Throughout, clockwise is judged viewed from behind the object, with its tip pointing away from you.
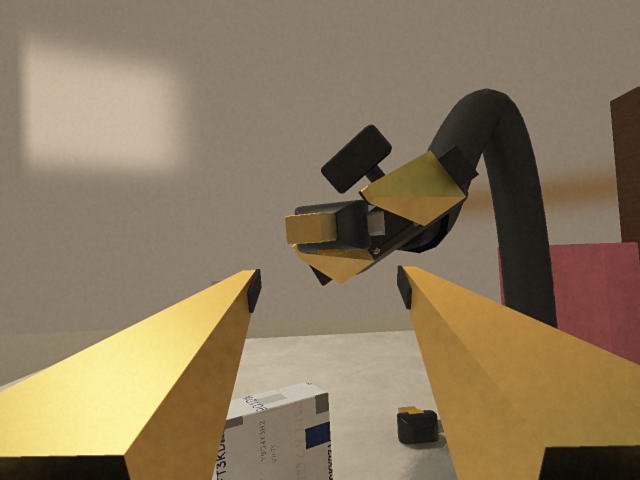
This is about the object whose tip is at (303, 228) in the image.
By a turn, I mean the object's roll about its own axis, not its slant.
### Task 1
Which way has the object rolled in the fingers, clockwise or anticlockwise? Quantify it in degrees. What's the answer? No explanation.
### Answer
Anticlockwise, 31 degrees
